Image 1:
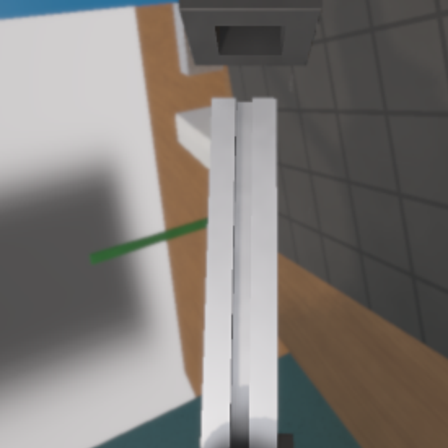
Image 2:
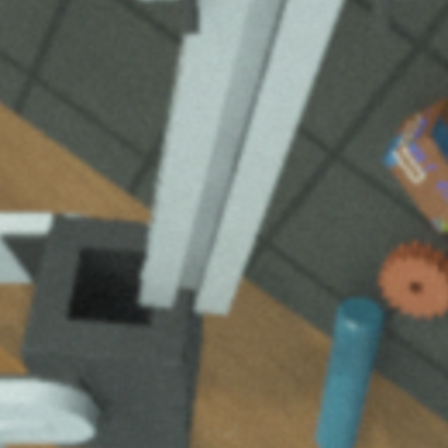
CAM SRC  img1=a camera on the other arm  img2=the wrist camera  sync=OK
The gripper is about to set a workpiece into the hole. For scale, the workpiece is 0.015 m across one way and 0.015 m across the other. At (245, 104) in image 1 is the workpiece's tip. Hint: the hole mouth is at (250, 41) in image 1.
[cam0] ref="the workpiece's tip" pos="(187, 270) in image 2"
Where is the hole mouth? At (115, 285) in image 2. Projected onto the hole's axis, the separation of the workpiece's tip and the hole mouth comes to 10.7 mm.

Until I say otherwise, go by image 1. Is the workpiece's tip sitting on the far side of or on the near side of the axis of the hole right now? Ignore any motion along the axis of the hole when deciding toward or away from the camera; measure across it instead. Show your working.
Image 1: tip at (245, 104), hole at (250, 41)
Image 2: tip at (187, 270), hole at (115, 285)
Let g be the gap along the axis, d the offset away from image 1's camera, and s the offset to the right in image 1
s ≈ -1.2 mm
In image 1 it looks 15.6 mm out along the axis: 0.9 g + 0.44 d = 15.6
In image 2 it looks 12.6 mm across the axis (right is positive): 0.95 d + 0.3 s = 12.6
Solving: g = 10.7 mm, d = 13.6 mm
Answer: Far side

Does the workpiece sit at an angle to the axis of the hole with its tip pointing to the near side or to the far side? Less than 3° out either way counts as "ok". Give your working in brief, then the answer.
If it were straight, the workpiece would be seen about 72° from end-on
It's seen about 79° from end-on
Its rear end leans 79 - 72 = 7° to the far side, so its tip points to the near side
Answer: Near side

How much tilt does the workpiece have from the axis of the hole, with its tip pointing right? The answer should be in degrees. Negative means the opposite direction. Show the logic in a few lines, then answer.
Tip at (245, 104)
50 mm back along its center line: (242, 323)
If it were straight, that would be at (244, 330)
The difference has a component of 2.2 px left
At about 4.62 px/mm, that's 2.2 / 4.62 = 0.5 mm
Its rear end leans asin(0.5 / 50) = 1° that way, so its tip points right
Answer: +1

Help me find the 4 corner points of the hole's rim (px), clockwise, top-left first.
(214, 25), (286, 25), (281, 55), (219, 55)

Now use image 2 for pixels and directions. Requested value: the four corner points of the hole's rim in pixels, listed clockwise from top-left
(81, 246), (162, 253), (151, 326), (65, 319)

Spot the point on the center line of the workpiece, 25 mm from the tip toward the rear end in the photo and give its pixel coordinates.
(206, 196)

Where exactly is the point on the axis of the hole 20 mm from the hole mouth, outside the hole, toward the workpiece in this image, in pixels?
(106, 229)

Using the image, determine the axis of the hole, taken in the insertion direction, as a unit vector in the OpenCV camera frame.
[-0.09, 0.54, 0.84]

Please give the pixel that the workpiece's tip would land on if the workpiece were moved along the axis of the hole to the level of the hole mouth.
(188, 298)

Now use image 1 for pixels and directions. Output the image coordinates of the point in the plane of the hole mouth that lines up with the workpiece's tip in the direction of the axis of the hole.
(245, 65)

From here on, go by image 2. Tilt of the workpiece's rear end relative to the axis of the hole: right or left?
Right

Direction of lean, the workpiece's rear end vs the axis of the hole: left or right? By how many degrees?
7° right

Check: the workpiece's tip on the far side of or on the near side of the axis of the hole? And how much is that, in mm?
4.3 mm to the near side

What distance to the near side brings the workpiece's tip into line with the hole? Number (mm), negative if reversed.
-4.3
